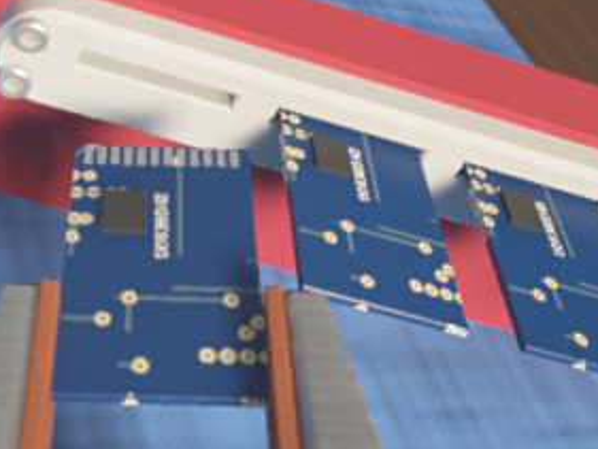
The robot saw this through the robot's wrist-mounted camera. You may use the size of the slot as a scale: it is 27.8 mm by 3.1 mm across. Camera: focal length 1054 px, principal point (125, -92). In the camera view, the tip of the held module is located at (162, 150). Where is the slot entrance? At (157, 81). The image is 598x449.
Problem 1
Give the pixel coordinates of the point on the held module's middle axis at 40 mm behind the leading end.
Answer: (159, 384)

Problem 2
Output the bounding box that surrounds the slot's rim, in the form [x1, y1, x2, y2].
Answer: [76, 51, 236, 109]

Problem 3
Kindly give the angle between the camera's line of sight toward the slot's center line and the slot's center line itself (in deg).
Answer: 40°

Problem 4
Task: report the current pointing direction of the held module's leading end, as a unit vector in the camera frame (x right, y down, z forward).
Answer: [0.04, -0.52, 0.86]

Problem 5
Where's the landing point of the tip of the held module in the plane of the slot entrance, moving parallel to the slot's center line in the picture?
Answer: (163, 73)

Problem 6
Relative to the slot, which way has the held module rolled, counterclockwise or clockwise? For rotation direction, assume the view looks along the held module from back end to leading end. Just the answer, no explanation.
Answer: Counterclockwise

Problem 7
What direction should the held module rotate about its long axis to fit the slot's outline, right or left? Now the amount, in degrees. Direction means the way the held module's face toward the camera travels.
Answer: Right, 20°

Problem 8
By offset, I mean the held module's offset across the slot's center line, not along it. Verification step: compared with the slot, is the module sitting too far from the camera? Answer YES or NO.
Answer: NO

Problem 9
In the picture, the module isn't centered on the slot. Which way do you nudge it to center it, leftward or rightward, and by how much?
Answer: Leftward, 1 mm

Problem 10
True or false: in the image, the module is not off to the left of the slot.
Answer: True
